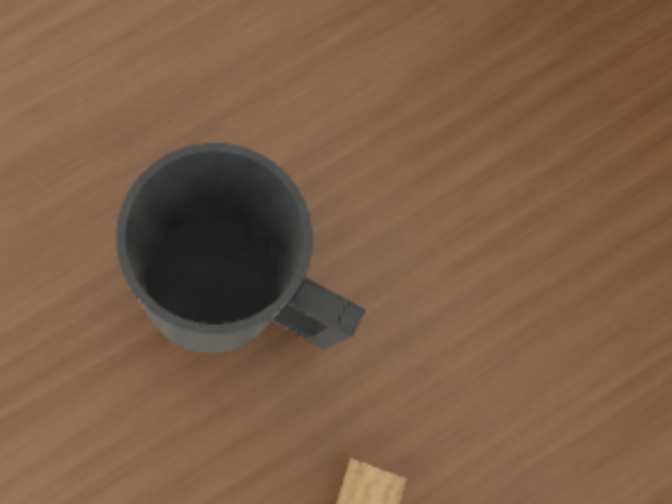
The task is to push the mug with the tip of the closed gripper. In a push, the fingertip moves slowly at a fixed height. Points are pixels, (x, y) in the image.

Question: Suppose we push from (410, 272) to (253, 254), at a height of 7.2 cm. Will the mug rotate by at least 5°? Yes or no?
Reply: No
